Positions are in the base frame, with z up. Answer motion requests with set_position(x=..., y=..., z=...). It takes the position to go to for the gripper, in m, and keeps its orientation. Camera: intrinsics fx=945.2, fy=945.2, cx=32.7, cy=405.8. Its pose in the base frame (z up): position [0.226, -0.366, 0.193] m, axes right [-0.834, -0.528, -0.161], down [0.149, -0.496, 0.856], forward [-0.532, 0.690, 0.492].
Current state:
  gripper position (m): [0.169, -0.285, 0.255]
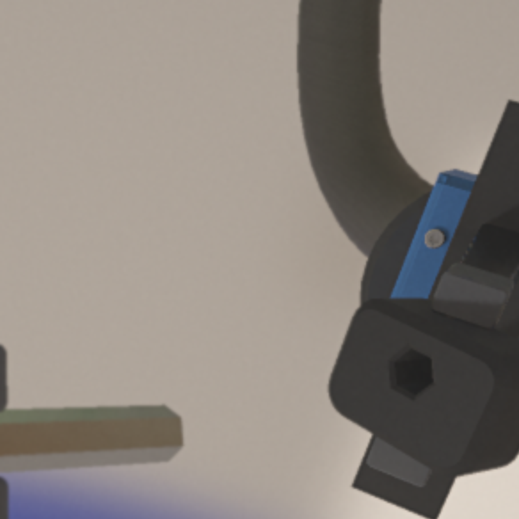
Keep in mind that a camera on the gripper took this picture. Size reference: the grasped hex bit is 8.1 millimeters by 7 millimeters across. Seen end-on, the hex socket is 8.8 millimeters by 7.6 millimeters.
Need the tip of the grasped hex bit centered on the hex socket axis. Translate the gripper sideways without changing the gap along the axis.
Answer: set_position(x=0.169, y=-0.278, z=0.253)
